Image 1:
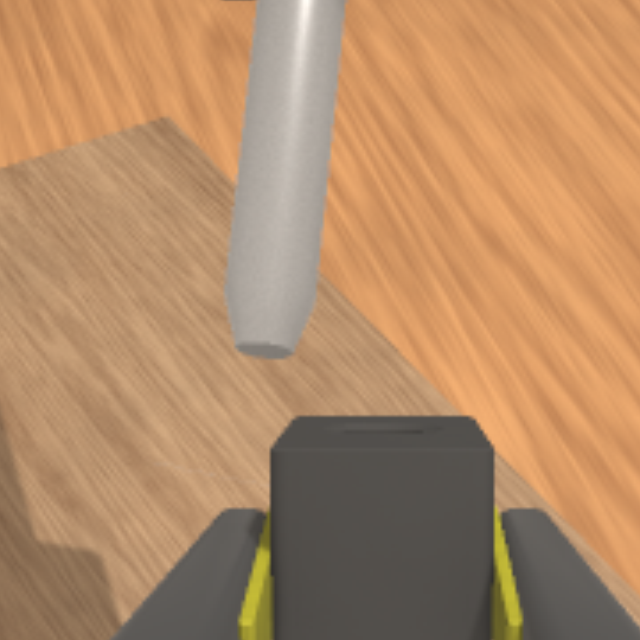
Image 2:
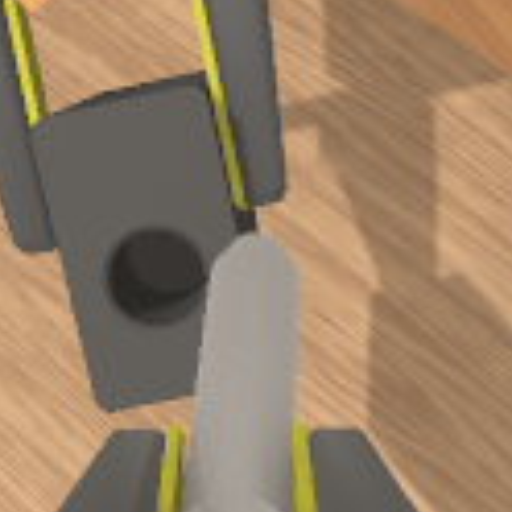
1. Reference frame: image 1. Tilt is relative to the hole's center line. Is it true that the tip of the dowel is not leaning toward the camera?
No
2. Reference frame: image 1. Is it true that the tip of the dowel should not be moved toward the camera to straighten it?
Yes
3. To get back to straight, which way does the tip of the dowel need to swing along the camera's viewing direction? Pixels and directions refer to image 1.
Away from the camera
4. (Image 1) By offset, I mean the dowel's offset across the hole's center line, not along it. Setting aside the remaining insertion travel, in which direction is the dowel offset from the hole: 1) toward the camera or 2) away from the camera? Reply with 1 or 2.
1
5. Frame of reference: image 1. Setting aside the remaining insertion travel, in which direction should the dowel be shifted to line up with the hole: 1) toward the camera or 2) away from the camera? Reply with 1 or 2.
2
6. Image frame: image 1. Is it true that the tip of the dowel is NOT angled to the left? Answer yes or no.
no
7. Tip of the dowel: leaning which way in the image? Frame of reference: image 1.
Left
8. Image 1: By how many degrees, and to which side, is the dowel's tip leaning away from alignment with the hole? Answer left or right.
6 degrees, left
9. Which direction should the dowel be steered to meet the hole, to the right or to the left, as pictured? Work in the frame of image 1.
It should be steered to the right.
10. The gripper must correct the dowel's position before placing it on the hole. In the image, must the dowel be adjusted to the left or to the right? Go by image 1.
To the right
